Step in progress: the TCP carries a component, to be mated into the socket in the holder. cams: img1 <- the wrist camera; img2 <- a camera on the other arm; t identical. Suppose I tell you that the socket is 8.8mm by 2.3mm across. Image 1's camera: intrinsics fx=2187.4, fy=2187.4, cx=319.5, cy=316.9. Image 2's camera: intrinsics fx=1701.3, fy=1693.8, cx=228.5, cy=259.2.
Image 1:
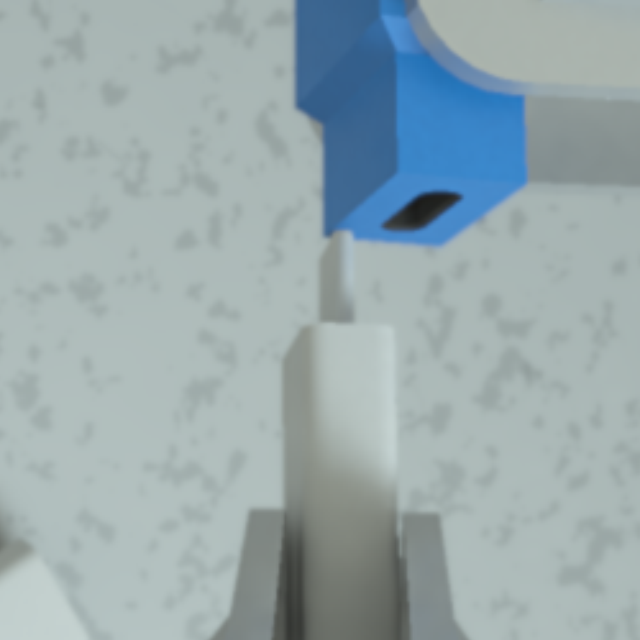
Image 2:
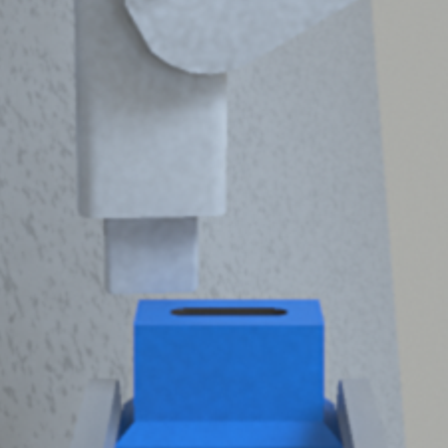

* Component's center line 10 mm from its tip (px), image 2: (151, 172)
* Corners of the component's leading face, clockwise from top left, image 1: (335, 229), (354, 230), (335, 261), (317, 260)
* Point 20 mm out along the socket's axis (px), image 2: (228, 64)
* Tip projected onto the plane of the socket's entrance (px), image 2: (151, 301)
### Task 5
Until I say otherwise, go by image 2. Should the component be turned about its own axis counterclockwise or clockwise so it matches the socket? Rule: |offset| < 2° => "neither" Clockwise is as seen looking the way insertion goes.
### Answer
Clockwise
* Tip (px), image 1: (335, 245)
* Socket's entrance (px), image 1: (421, 212)
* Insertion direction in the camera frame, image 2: [0.00, 0.98, 0.21]
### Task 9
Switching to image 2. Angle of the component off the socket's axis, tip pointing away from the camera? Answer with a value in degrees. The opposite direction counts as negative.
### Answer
0
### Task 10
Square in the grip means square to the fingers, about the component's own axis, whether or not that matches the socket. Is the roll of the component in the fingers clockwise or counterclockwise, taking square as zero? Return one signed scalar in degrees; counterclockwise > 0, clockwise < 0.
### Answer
-9
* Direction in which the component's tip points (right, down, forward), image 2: [-0.01, 0.98, 0.21]
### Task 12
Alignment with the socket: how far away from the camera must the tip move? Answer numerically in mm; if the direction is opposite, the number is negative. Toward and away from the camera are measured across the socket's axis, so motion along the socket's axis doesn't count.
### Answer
-3.9
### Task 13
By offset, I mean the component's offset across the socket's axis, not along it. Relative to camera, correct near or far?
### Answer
Near
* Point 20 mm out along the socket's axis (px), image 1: (427, 518)
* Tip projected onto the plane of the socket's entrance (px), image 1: (335, 233)
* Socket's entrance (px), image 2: (228, 312)
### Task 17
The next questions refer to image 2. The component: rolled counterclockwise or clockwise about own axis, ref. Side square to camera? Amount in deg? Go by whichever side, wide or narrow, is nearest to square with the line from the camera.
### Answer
Counterclockwise, 6°
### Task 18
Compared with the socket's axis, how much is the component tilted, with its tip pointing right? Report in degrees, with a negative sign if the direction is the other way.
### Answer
0
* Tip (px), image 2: (151, 291)
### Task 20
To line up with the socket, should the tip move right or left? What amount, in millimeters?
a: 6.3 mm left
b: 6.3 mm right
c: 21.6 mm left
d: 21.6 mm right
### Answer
b
